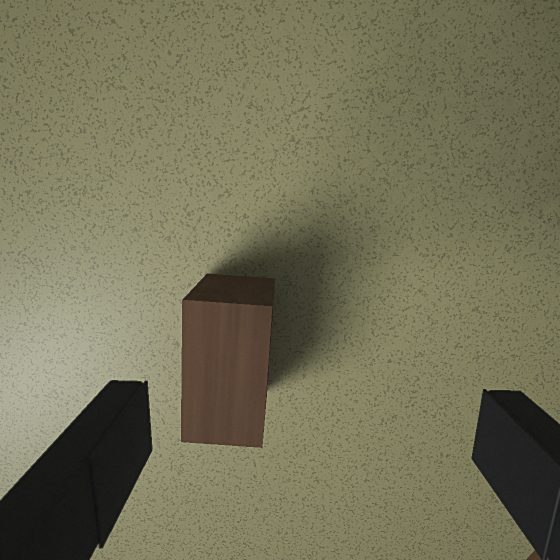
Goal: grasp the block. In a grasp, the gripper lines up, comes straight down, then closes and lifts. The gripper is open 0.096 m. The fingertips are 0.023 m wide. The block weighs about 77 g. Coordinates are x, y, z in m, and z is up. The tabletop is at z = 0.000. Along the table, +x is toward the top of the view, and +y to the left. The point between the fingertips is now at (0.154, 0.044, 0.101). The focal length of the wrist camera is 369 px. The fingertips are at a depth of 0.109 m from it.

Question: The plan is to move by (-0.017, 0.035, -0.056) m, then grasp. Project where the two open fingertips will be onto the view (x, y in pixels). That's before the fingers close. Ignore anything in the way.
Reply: (119, 375) and (330, 381)

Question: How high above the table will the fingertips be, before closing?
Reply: 0.045 m

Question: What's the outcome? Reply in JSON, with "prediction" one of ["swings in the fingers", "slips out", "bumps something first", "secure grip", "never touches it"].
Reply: {"prediction": "secure grip"}

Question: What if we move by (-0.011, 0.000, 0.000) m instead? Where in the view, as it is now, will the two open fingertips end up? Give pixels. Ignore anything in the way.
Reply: (153, 446) and (472, 455)

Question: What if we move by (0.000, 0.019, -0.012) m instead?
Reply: (105, 394) and (399, 401)

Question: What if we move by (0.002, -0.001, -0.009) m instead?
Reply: (163, 395) and (466, 403)

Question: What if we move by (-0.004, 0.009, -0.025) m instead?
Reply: (150, 384) and (415, 391)
